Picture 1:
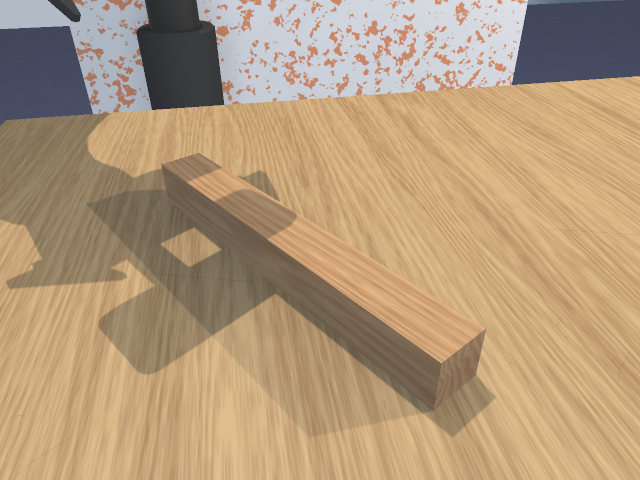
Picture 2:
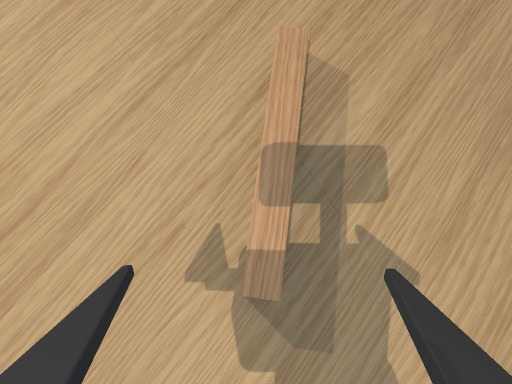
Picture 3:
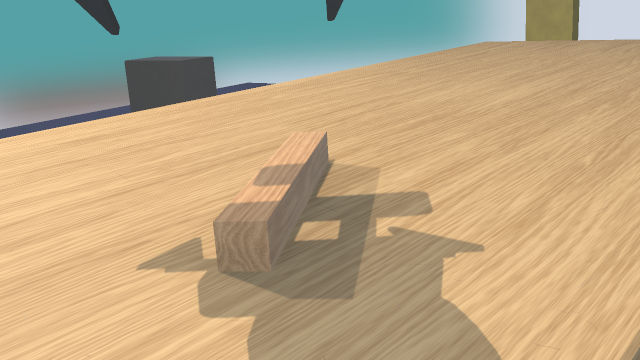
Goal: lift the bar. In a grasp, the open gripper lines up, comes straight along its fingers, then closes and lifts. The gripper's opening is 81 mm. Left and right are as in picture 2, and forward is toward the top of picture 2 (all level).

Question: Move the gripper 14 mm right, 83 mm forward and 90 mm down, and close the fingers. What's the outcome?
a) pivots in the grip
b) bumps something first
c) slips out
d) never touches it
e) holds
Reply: e

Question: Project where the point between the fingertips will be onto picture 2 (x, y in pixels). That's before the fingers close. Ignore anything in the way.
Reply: [278, 148]

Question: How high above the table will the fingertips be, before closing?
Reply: 8 mm

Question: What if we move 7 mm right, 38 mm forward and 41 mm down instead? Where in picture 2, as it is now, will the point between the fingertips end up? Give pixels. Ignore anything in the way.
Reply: [271, 191]

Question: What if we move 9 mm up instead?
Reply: [258, 270]

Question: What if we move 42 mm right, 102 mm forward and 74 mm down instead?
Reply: [324, 109]

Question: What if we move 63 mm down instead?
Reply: [258, 274]
